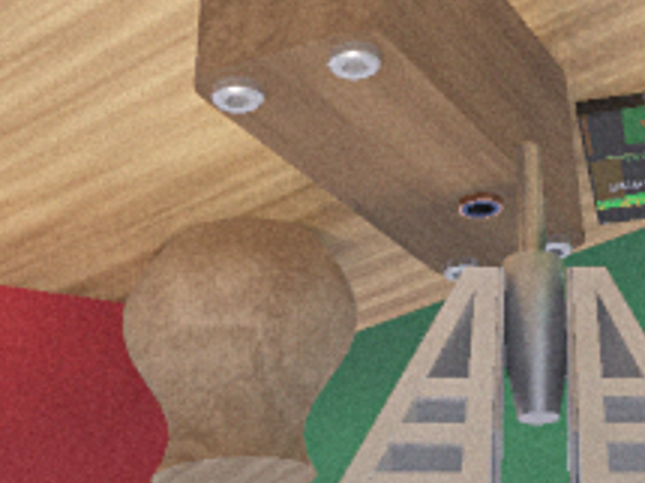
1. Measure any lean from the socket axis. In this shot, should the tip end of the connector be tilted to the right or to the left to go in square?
It should be tilted to the left.
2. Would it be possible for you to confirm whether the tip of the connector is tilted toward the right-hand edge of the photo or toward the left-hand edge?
It is tilted toward the right-hand edge.
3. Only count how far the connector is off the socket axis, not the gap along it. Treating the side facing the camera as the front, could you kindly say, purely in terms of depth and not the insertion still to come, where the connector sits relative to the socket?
In front of it
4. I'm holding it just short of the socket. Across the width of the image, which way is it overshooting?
To the right.
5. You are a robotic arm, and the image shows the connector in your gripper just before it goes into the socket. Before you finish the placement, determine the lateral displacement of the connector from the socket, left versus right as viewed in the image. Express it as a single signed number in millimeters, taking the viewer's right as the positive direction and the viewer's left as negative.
+8.0 mm
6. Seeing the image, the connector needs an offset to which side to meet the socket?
The left
